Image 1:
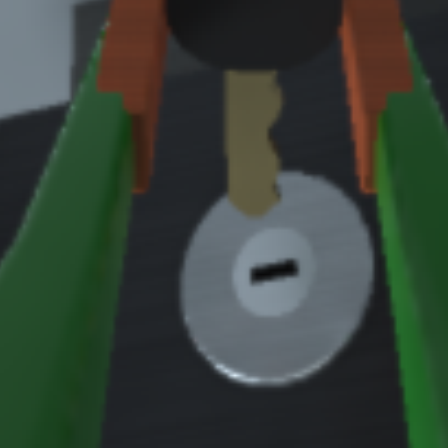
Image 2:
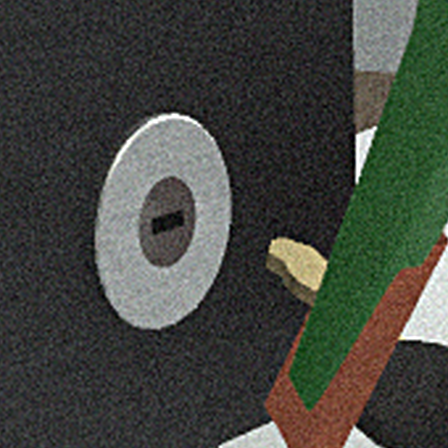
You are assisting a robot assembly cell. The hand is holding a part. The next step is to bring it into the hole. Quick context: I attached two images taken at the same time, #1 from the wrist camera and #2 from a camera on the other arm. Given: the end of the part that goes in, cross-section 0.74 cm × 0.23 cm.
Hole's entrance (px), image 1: (274, 271)
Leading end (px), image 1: (254, 209)
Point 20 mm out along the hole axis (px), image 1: (226, 223)
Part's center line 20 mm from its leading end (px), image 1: (254, 103)
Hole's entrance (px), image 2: (167, 222)
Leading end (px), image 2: (277, 246)
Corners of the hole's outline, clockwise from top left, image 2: (150, 218), (183, 208), (183, 225), (151, 236)
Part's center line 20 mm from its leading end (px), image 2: (353, 323)
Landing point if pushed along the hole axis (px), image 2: (140, 223)
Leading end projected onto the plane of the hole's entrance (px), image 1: (312, 270)
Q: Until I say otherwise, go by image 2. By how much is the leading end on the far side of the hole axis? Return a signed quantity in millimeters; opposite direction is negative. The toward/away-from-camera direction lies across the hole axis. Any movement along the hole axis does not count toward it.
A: -6.2
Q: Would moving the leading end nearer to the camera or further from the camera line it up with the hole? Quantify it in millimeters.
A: Further, 6.2 mm
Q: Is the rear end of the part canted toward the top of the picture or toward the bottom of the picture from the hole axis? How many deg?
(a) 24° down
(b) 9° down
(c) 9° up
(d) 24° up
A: a
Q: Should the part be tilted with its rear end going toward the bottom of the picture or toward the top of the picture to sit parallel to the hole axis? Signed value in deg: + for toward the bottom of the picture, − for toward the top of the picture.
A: -24
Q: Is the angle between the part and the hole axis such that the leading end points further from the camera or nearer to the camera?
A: Further
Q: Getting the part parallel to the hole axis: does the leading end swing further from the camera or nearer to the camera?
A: Nearer
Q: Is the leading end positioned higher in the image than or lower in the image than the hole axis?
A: Lower
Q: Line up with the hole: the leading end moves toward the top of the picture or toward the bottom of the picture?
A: Up
